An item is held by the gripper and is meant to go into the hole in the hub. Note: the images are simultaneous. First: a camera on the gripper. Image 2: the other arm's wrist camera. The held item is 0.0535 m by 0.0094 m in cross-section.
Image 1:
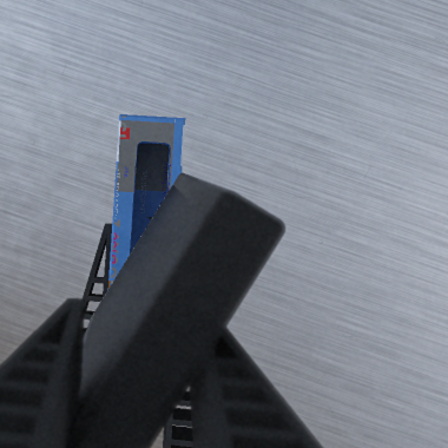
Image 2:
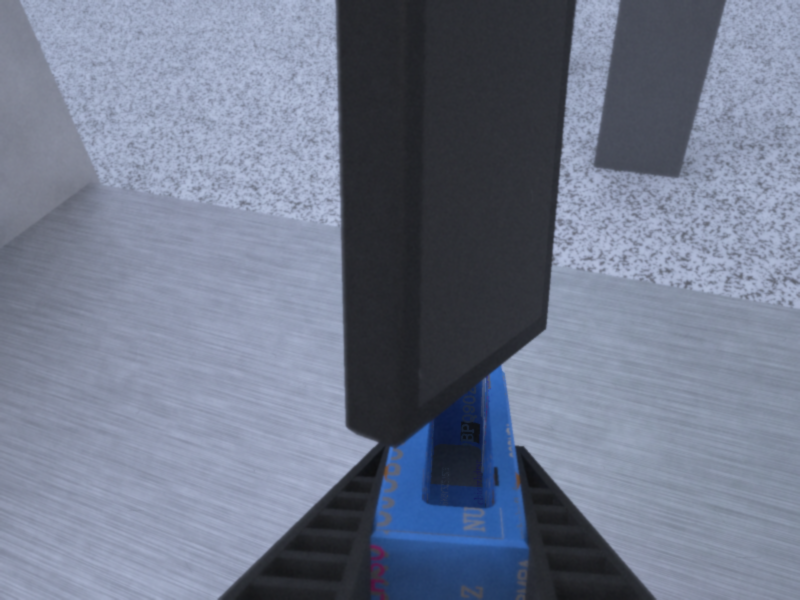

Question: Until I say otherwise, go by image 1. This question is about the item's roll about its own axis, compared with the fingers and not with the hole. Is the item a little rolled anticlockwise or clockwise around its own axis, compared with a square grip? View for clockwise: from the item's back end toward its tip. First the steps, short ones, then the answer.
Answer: Across its tip, its midline runs from [138, 248] to [157, 260]
Square in the fingers, that would run from [136, 253] to [158, 255]
So it's rolled about 28° clockwise
Answer: Clockwise
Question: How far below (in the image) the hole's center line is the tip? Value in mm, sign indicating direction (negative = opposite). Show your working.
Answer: Tip at [147, 254], hole at [148, 228]
Gap along the axis ≈ 10.9 mm
Pushed straight in, it lands at [147, 250]
Its miss has a component of 21.6 px toward the bottom of the picture
Scale that way ≈ 3.16 px/mm
Offset = 21.6 / 3.16 = 6.8 mm
Answer: 6.8
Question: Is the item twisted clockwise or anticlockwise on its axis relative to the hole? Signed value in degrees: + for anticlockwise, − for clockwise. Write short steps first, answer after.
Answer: Across its tip, its midline runs from [138, 248] to [157, 260]
Matched to the hole, that would run from [137, 253] to [158, 255]
So it's rolled about 28° clockwise
Answer: -28
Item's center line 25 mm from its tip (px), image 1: [147, 266]
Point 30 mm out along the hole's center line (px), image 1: [148, 238]
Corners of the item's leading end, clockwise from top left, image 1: [182, 177], [201, 189], [113, 331], [95, 319]
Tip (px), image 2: [463, 375]
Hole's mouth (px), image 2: [459, 414]
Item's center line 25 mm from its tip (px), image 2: [469, 228]
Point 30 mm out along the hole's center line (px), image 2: [466, 255]
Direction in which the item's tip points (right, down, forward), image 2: [-0.01, 0.95, 0.32]
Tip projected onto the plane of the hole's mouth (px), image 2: [460, 433]
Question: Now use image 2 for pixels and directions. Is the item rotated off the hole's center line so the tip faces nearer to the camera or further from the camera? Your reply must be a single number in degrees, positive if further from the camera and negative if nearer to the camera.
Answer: 0
